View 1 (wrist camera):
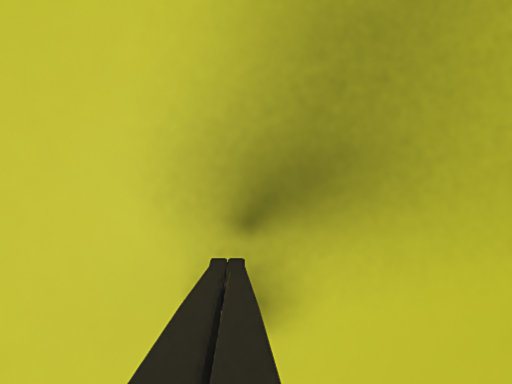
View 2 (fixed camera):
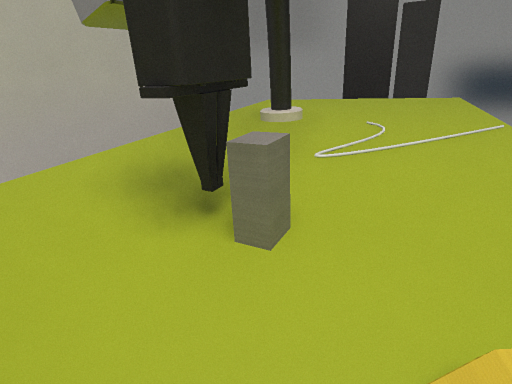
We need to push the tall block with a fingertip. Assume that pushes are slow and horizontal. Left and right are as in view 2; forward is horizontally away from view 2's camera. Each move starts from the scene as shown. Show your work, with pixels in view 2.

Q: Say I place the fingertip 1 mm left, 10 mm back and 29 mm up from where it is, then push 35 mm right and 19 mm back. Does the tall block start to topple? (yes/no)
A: Center of mass: (261, 189)
Path: (204, 152) to (257, 157)
The push is 53 mm up, and the edge of the base is 13 mm past the center of mass.
Tipping takes table friction over about 0.2, and most tables have more.
Answer: yes

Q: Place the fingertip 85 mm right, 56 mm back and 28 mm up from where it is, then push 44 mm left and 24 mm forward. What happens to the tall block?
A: Center of mass: (261, 189)
Path: (355, 169) to (269, 160)
The push is 52 mm up, and the edge of the base is 13 mm past the center of mass.
Tipping takes table friction over about 0.2, and most tables have more.
Answer: It starts to tip over.
